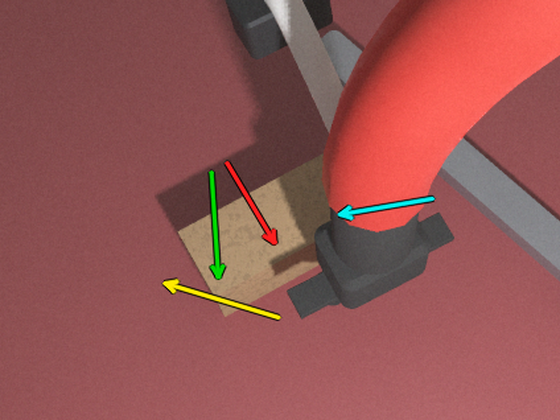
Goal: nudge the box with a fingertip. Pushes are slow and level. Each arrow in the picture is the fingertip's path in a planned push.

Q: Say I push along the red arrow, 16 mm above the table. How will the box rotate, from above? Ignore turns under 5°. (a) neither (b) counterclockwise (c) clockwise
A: a
